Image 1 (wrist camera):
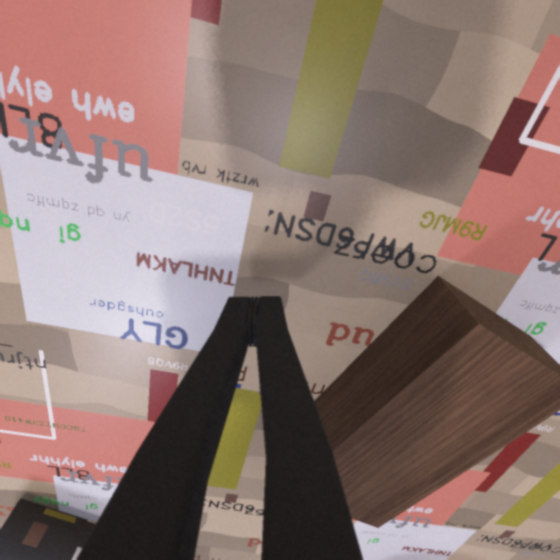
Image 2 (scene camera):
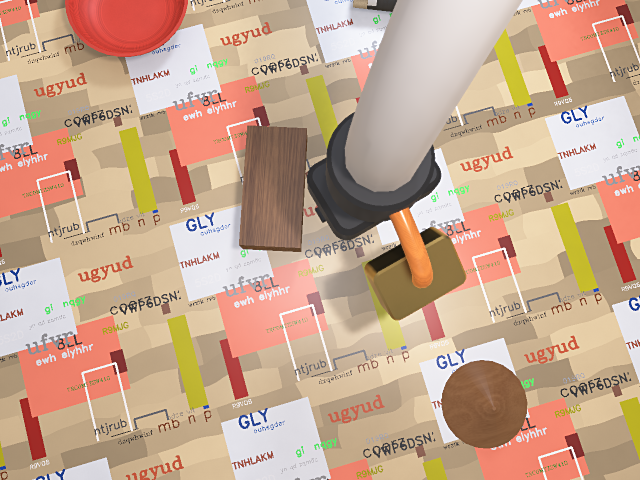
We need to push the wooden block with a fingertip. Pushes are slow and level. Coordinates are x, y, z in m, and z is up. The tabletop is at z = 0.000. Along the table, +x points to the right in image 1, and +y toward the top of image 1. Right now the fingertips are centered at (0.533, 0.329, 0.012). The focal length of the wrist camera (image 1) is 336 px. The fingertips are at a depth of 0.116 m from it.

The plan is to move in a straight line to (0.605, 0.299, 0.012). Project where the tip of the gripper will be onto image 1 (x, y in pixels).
(444, 372)

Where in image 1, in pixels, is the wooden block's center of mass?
(404, 416)

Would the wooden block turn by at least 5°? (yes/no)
yes

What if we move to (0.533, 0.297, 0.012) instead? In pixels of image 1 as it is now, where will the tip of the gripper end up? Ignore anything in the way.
(258, 374)

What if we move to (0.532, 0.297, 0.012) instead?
(254, 375)
